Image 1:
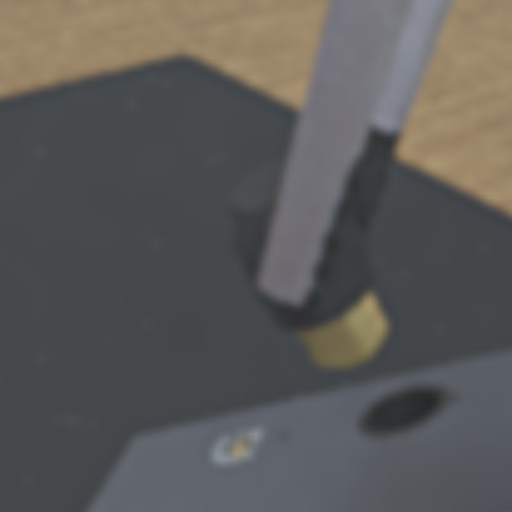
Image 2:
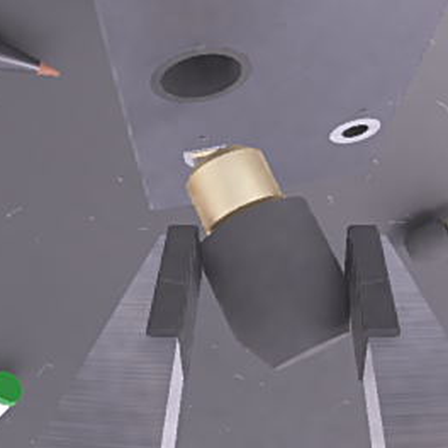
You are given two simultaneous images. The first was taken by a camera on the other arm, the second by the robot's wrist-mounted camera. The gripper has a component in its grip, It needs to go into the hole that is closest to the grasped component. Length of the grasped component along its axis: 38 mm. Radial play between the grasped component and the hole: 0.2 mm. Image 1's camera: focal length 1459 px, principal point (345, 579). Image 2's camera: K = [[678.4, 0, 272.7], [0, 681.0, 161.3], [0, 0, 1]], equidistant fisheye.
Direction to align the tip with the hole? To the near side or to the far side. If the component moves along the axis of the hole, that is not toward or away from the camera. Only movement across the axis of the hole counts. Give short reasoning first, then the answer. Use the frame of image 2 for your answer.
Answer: Image 2: tip at (219, 161), hole at (201, 76)
Image 1: tip at (352, 348), hole at (403, 410)
Let g be the gap along the axis, d the offset away from image 2's camera, and s the offset to the right in image 2
s ≈ 0.1 mm
In image 2 it looks 15.5 mm out along the axis: 0.86 g + 0.5 d = 15.5
In image 1 it looks -4.6 mm across the axis (right is positive): -0.96 d - 0.29 s = -4.6
Solving: g = 15.3 mm, d = 4.8 mm
Answer: Near side
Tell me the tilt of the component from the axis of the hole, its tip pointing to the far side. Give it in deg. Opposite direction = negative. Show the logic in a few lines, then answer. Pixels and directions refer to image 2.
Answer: If it were straight, the component would be seen about 67° from end-on
It's seen about 68° from end-on
Its tail end leans 68 - 67 = 1° to the far side, so its tip points to the near side
Answer: -1
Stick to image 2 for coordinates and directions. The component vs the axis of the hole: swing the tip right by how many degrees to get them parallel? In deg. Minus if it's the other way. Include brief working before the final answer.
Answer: Tip at (219, 161)
30 mm back along its center line: (291, 310)
If it were straight, that would be at (253, 323)
The difference has a component of 40.3 px right
At about 5.95 px/mm, that's 40.3 / 5.95 = 6.8 mm
Its tail end leans asin(6.8 / 30) = 13° that way, so its tip points left
Answer: 13
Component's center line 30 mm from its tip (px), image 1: (286, 219)
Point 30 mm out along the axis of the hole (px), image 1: (348, 269)
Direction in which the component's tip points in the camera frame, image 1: [0.39, 0.63, 0.67]
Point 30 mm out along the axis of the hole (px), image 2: (232, 230)
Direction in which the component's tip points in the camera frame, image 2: [-0.43, -0.84, 0.34]
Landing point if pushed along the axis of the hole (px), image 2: (204, 88)
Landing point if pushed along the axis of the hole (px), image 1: (380, 416)
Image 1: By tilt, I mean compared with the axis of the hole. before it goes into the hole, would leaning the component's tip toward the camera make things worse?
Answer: no
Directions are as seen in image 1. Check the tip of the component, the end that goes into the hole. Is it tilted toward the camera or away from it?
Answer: Away from it
